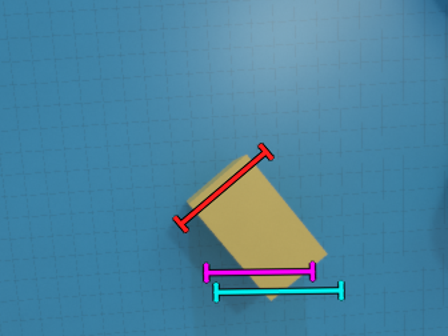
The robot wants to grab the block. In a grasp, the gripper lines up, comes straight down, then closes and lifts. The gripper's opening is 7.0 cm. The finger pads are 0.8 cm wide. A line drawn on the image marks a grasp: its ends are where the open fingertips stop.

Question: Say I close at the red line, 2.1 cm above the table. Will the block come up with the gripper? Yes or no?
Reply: Yes
